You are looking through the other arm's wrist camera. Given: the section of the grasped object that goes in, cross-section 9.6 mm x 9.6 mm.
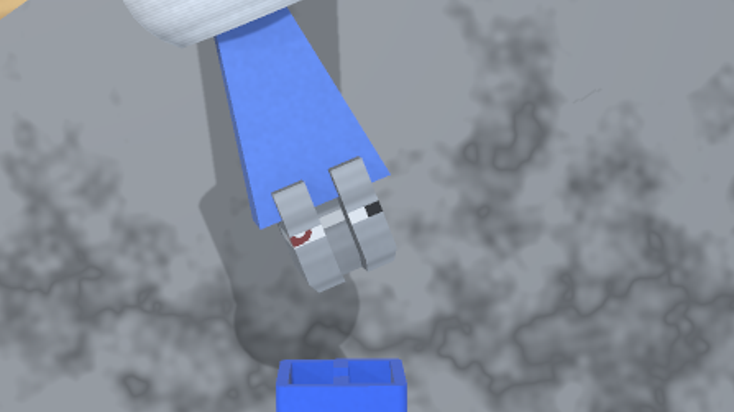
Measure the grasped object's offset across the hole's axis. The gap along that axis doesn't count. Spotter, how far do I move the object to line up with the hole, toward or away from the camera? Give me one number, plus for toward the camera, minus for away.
-1.3 mm
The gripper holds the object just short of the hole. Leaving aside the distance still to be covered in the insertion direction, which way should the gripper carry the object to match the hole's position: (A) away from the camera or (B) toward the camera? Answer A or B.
A
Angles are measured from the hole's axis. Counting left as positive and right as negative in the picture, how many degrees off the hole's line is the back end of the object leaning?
20°
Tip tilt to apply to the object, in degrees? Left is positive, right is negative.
+20°
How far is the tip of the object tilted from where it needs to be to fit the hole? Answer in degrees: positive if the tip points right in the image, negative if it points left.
+20°
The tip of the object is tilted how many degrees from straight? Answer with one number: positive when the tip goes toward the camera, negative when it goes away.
-7°
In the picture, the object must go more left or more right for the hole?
More left
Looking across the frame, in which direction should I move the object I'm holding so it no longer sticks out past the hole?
To the left.
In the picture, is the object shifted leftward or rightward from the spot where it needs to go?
It's shifted rightward.
